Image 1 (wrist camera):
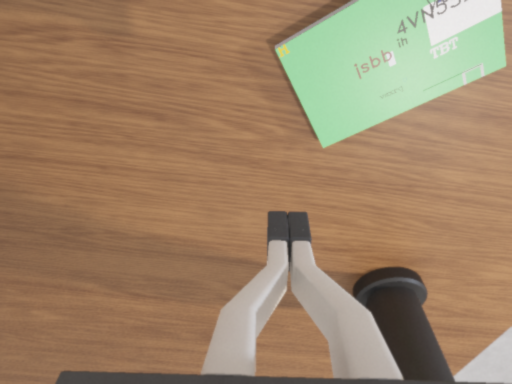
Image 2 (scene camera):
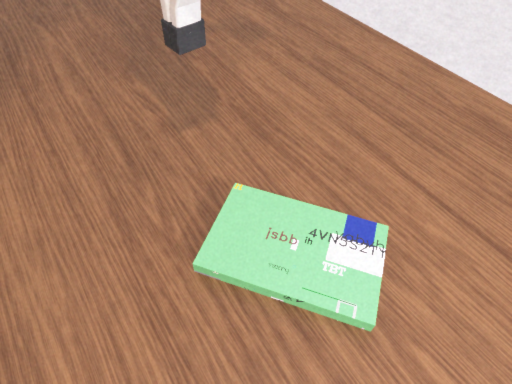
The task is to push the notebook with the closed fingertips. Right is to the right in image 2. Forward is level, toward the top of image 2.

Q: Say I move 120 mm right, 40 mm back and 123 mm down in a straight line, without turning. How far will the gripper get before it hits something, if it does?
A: All the way
